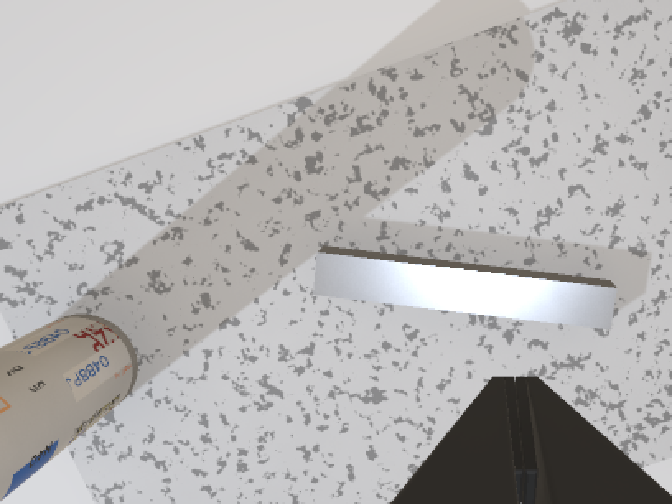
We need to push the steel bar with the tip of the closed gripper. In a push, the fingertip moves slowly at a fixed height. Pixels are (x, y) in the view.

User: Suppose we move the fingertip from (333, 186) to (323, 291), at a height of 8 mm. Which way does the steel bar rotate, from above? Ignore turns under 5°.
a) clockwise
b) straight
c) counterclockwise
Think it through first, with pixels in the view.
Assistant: In the view, it goes mostly down.
The center of mass is at (465, 287).
The push's line passes left of the center of mass.
Pushing down, left of the center of mass, turns it counterclockwise.
Answer: c
